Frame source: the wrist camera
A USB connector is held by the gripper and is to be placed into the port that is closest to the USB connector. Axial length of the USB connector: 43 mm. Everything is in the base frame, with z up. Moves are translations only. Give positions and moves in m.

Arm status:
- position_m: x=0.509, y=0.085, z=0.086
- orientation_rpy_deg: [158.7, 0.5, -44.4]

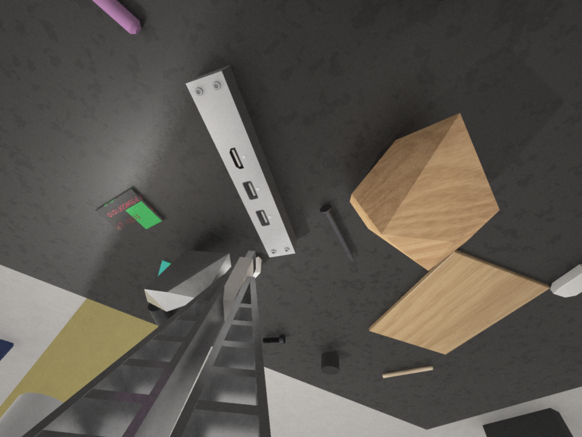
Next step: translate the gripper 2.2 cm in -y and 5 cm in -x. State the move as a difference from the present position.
x=-0.050, y=-0.022, z=0.000
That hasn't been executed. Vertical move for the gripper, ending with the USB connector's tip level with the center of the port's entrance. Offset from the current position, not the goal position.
x=0.000, y=0.000, z=-0.044
